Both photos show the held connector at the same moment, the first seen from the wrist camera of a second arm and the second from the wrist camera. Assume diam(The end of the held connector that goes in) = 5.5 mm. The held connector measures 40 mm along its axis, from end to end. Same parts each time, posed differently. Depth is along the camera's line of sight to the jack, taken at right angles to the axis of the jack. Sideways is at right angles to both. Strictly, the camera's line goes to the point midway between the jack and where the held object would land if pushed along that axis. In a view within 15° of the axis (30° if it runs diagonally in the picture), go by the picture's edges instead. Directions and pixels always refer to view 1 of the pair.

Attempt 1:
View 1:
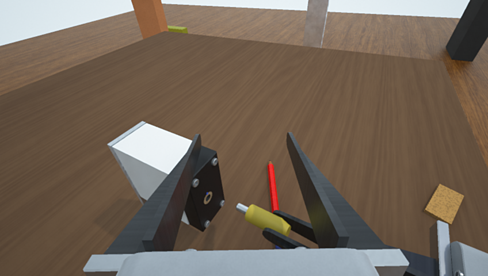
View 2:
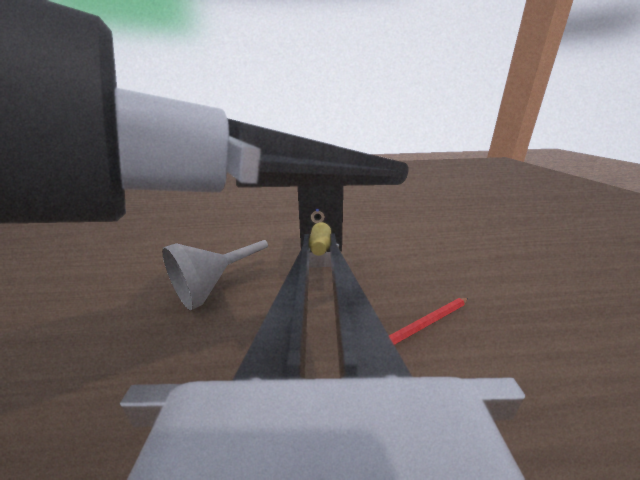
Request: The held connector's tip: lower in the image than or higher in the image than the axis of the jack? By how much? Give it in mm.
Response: Higher, 3.9 mm

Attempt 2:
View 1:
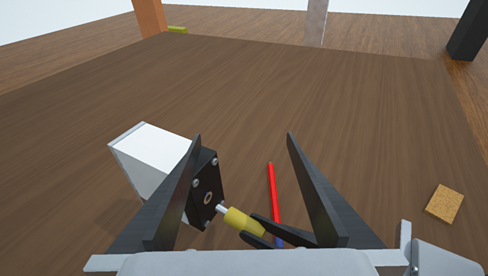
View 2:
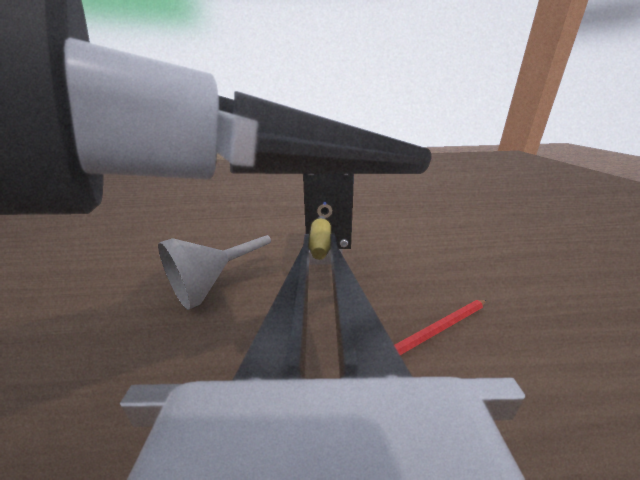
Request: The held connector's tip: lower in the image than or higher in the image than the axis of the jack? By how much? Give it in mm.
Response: Lower, 3.1 mm

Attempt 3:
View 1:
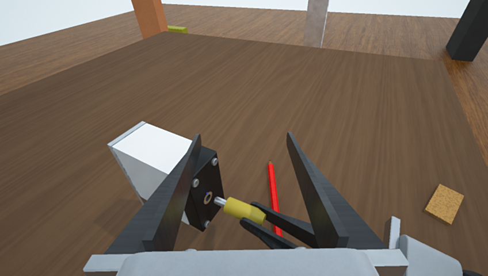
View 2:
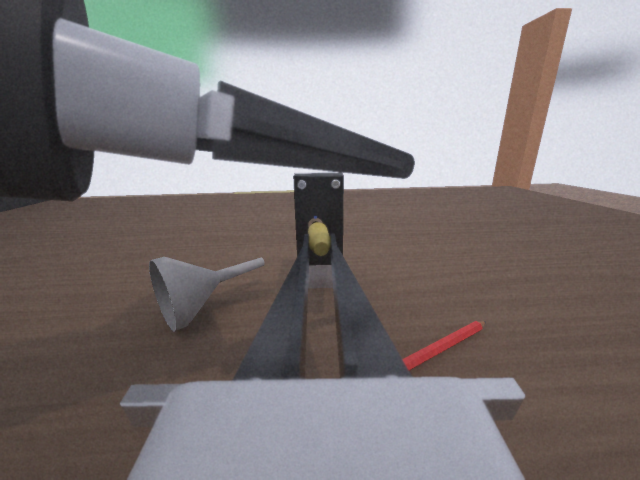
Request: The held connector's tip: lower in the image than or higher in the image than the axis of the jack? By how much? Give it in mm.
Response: Higher, 1.1 mm
